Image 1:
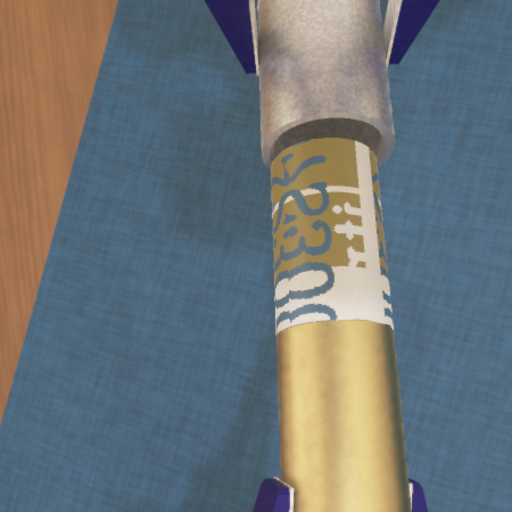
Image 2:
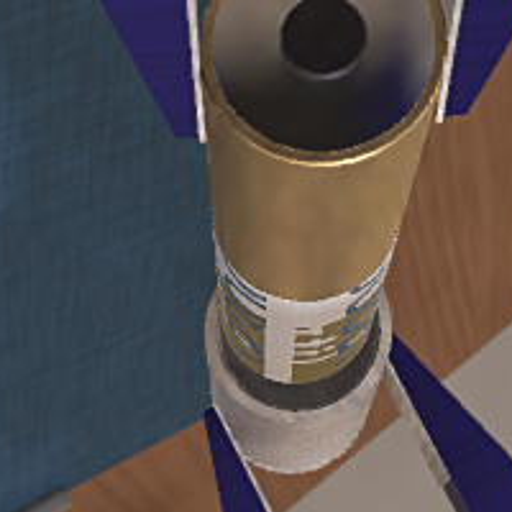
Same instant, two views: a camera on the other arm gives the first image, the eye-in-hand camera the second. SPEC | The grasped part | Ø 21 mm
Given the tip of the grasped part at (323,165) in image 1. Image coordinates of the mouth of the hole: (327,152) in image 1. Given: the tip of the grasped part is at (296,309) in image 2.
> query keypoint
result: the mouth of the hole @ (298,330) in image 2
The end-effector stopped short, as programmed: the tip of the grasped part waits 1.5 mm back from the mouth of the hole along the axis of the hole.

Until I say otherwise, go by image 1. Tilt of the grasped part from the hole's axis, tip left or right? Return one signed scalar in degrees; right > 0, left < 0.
0
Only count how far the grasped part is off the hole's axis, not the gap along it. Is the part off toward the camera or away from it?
away
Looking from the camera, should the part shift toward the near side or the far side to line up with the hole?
Near side
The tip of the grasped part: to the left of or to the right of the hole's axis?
Left
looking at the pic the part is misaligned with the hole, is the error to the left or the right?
to the left
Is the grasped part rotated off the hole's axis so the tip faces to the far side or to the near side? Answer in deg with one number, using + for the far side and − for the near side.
0
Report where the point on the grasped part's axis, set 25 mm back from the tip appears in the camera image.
(331,284)
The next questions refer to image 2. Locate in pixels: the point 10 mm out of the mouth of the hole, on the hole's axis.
(300,307)
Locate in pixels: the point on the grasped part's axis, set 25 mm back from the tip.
(303,241)
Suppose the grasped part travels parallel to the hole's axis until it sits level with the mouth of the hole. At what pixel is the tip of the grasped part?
(296,313)
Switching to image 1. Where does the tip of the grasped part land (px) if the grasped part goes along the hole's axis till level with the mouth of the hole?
(322,158)
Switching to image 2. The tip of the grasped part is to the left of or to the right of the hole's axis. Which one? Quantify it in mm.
0.5 mm left
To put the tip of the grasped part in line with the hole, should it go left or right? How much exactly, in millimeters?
0.5 mm right
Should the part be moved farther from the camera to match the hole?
No
